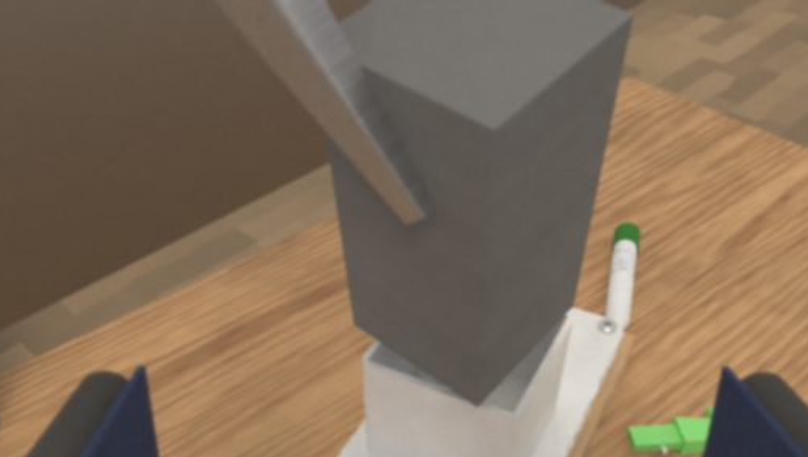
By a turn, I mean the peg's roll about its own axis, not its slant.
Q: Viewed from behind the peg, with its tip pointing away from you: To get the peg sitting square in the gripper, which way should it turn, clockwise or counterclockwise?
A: Counterclockwise
